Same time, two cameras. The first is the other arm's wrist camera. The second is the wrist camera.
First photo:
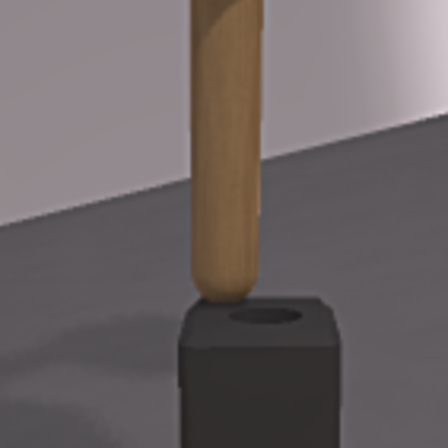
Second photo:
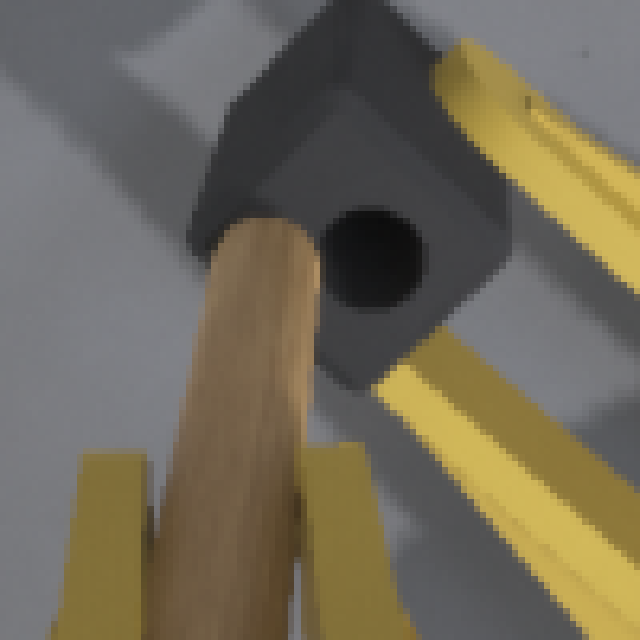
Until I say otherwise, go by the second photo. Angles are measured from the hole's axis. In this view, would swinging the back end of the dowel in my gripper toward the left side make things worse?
No
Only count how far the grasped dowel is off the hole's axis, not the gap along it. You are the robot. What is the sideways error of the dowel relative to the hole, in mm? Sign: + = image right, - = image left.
-8.2 mm
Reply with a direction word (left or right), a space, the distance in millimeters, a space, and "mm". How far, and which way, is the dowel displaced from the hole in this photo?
left 8.2 mm
